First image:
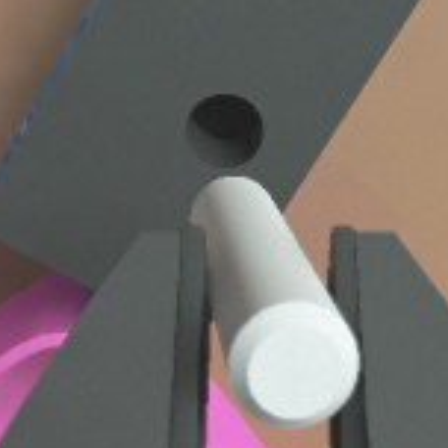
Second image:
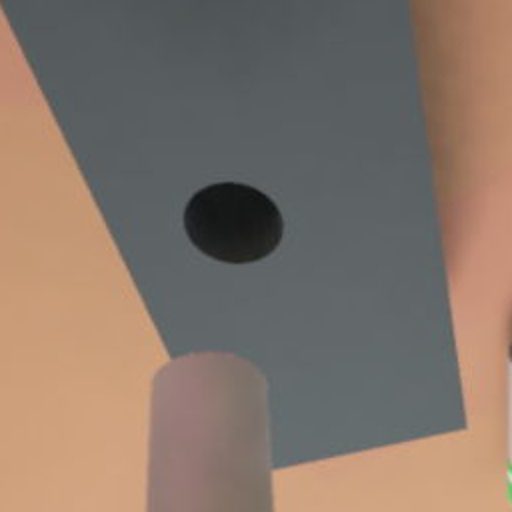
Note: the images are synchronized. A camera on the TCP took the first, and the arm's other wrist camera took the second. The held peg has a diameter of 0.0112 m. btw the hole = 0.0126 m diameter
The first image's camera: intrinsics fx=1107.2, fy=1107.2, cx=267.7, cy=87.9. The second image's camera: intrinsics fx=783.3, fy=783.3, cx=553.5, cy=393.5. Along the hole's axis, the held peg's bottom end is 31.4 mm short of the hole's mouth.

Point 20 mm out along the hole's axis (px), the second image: (232, 312)
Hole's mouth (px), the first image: (224, 131)
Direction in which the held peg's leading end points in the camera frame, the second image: [-0.25, -0.79, 0.56]
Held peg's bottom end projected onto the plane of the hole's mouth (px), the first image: (233, 140)
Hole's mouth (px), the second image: (234, 224)
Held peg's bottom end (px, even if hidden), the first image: (231, 215)

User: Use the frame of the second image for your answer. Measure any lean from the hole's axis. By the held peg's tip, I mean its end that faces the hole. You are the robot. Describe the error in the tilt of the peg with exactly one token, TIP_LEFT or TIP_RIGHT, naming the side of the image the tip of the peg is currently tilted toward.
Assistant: TIP_LEFT

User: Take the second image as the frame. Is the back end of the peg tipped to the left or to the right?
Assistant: right

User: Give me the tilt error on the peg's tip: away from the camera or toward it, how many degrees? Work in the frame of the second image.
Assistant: Toward the camera, 10°

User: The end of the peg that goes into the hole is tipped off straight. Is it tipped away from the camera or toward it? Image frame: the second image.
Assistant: toward
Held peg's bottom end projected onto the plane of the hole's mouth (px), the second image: (217, 222)
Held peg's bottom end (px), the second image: (210, 375)
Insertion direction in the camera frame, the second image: [-0.27, -0.67, 0.69]

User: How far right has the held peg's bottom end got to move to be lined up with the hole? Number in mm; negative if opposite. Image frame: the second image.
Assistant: 2.1
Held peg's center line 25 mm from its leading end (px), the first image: (253, 268)
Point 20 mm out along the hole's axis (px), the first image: (222, 174)
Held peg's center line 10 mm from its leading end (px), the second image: (211, 453)
